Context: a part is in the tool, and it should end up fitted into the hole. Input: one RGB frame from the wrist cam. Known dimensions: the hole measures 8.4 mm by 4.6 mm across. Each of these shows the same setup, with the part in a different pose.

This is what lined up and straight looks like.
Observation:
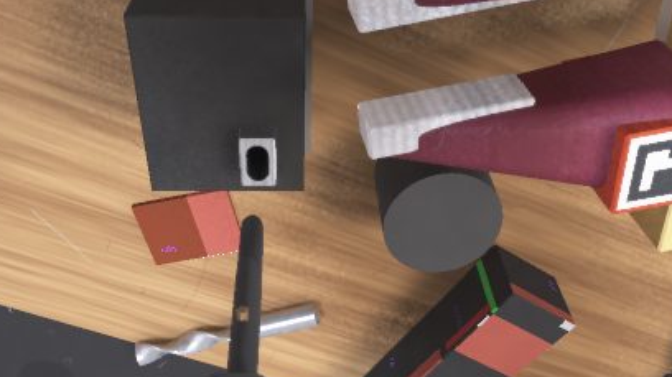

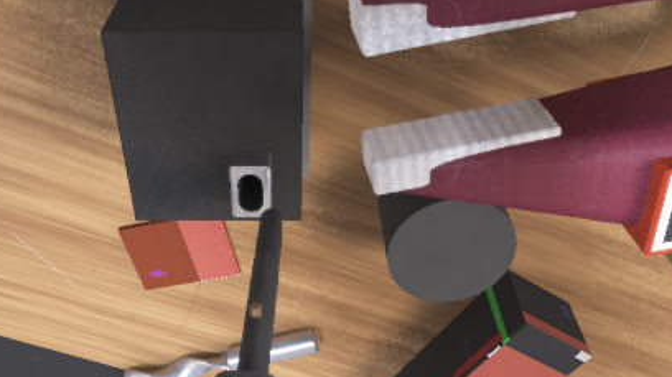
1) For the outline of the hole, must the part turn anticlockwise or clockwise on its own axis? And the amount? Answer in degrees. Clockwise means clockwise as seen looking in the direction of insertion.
0°

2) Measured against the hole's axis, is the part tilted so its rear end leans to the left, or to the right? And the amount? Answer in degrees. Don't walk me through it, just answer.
left, 3°

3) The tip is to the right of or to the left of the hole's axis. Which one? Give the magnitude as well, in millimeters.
right, 4.6 mm
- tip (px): (272, 221)
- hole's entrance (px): (250, 193)
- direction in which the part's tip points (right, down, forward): [0.05, -0.70, 0.71]

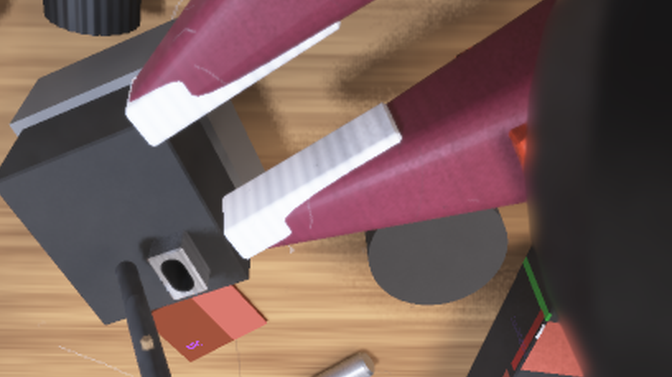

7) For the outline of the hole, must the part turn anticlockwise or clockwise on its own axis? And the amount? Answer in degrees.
anticlockwise, 19°

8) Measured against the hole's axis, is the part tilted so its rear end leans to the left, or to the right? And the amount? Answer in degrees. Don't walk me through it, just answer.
right, 16°

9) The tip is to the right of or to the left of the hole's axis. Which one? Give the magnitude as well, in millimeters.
left, 9.8 mm
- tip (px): (127, 274)
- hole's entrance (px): (177, 275)
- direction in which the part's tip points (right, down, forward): [-0.32, -0.57, 0.76]

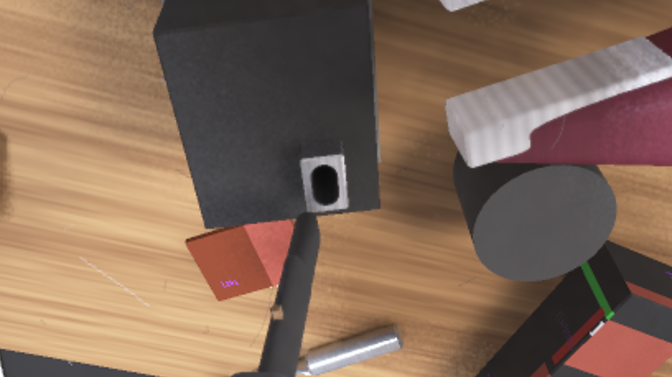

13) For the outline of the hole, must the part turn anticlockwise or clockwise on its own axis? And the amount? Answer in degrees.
clockwise, 2°

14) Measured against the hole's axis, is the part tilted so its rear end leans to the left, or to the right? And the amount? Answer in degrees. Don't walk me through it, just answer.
left, 8°

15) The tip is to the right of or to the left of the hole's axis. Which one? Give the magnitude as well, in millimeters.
left, 3.4 mm
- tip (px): (309, 225)
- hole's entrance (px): (325, 185)
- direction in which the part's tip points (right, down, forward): [0.14, -0.69, 0.71]

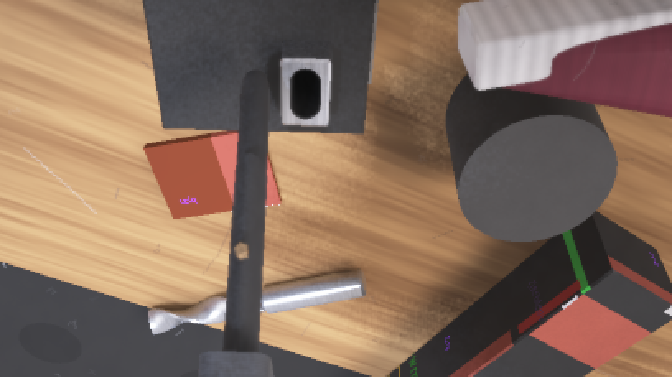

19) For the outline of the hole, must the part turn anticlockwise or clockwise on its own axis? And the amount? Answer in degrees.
0°

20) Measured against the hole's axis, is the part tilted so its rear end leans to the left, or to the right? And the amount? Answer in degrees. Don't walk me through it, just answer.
right, 4°

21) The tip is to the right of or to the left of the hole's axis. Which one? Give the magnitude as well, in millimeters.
left, 7.9 mm
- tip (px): (256, 84)
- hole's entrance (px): (305, 94)
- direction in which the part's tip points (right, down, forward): [0.03, -0.94, 0.34]

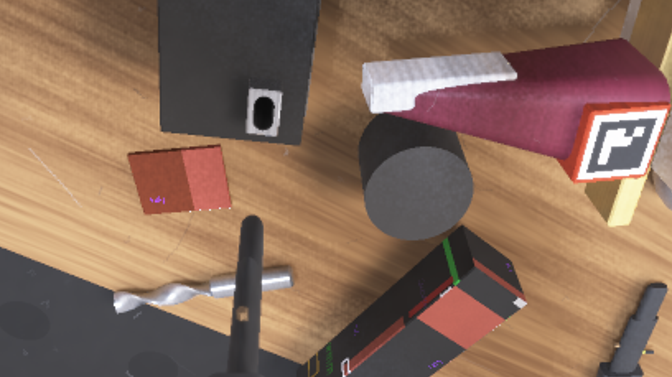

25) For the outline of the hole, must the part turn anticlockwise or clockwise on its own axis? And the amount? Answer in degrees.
clockwise, 6°

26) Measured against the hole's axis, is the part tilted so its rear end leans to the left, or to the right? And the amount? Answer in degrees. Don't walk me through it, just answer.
0°

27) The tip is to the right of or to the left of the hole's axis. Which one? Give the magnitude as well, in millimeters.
left, 0.6 mm
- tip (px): (252, 228)
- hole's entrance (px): (263, 113)
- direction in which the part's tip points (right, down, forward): [0.00, -0.69, 0.73]

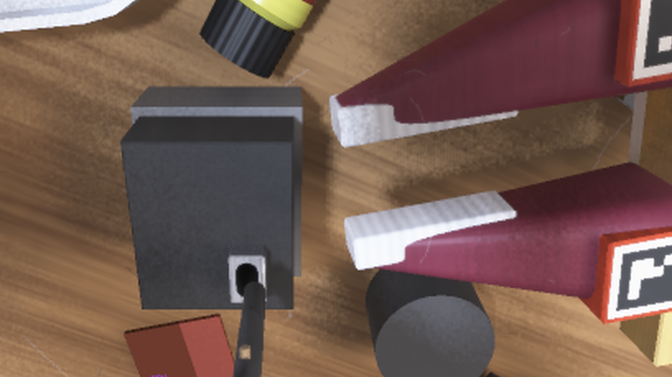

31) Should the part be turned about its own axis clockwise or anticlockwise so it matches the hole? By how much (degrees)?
0°

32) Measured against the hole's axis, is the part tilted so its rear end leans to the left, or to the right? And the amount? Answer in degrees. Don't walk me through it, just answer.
0°

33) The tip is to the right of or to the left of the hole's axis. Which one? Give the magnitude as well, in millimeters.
right, 2.1 mm
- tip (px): (255, 294)
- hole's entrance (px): (247, 280)
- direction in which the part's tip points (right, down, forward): [0.00, -0.52, 0.86]

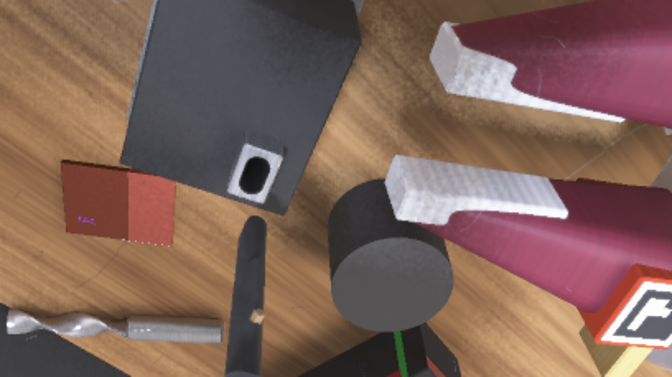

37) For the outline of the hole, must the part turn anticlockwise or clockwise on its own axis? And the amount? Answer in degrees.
anticlockwise, 1°

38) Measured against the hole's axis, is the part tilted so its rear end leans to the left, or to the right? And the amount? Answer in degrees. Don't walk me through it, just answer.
0°

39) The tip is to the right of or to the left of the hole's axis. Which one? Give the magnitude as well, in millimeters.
right, 0.5 mm
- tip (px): (252, 228)
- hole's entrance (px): (254, 175)
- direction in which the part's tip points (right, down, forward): [0.00, -0.69, 0.73]
